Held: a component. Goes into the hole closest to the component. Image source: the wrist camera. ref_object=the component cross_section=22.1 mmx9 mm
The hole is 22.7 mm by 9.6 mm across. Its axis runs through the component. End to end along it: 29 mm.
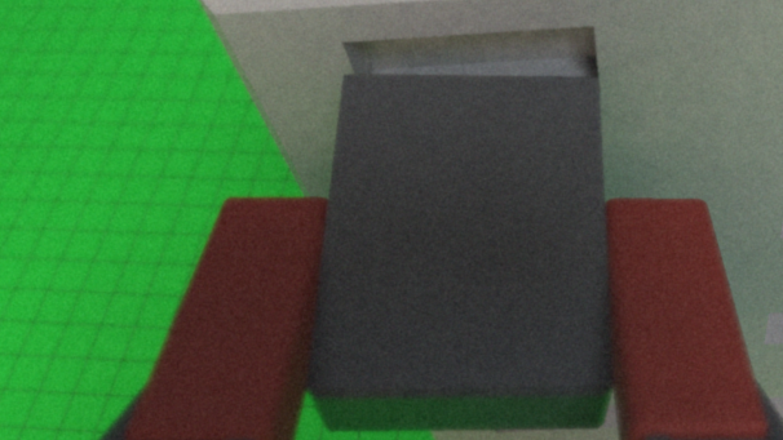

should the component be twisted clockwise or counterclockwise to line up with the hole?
counterclockwise

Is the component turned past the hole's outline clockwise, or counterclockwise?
clockwise

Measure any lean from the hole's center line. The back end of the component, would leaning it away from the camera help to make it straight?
No
